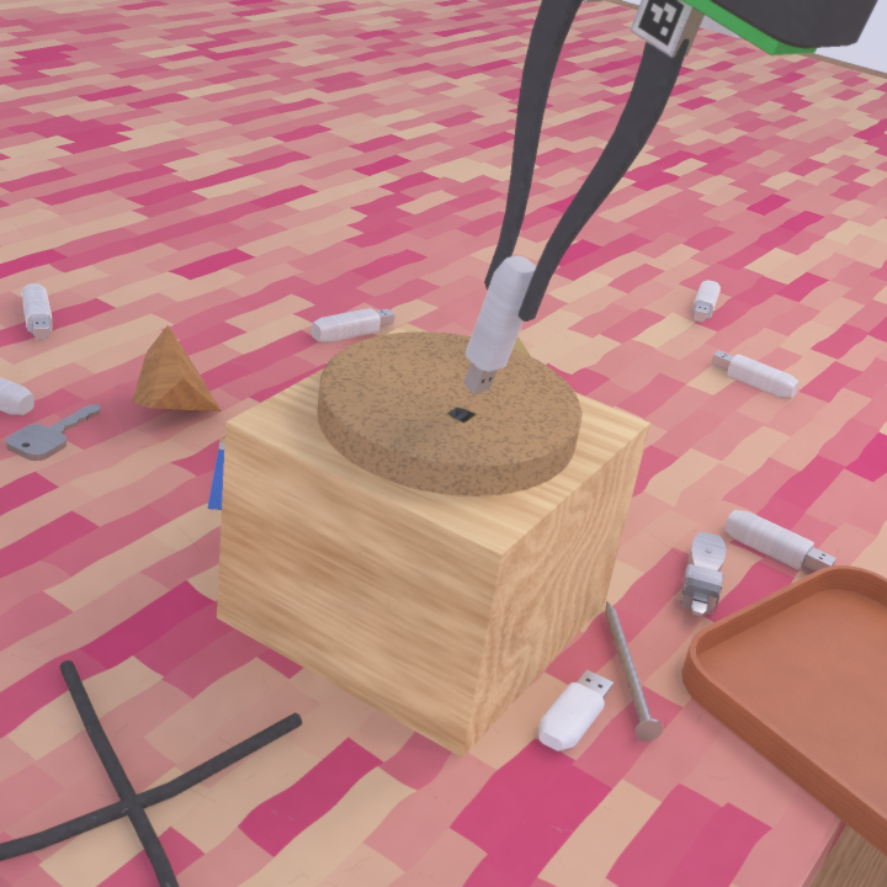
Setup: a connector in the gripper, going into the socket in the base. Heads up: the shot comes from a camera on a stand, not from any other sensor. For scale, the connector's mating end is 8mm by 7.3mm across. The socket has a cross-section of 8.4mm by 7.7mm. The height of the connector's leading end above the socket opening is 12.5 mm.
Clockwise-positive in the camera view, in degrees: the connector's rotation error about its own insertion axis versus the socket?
15°
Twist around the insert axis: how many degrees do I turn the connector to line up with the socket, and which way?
15°, counterclockwise
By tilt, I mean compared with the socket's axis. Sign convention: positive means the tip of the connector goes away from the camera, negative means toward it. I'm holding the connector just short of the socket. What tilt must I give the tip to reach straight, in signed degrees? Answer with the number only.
-6
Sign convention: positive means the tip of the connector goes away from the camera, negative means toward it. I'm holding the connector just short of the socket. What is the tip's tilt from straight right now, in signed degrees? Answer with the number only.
6
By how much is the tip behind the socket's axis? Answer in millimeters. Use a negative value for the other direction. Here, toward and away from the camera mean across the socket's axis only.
-0.2
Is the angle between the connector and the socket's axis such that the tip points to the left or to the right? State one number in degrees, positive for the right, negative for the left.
-9
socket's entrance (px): [461, 414]
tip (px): [475, 386]
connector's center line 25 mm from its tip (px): [496, 330]
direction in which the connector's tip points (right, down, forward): [-0.28, 0.76, 0.59]
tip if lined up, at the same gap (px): [465, 384]
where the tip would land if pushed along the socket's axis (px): [470, 416]
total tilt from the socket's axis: 11°
